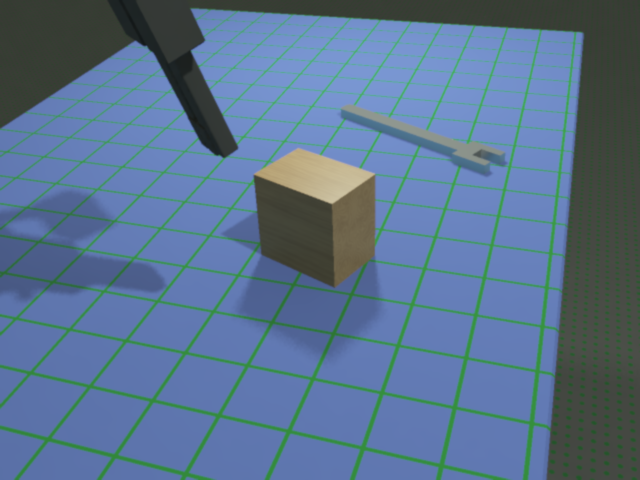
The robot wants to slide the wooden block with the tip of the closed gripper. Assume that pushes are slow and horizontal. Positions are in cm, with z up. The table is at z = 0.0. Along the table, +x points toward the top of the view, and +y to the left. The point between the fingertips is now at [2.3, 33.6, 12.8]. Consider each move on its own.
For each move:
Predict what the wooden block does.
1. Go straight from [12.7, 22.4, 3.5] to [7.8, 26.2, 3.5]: It slides, and turns clockwise by about 45° (seen from above).
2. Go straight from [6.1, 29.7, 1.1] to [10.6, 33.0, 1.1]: It slides, and turns clockwise by about 10° (seen from above).
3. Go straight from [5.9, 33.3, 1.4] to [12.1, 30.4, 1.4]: It slides, and turns clockwise by about 50° (seen from above).
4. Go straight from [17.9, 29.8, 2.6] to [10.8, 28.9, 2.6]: It slides, and turns counterclockwise by about 20° (seen from above).
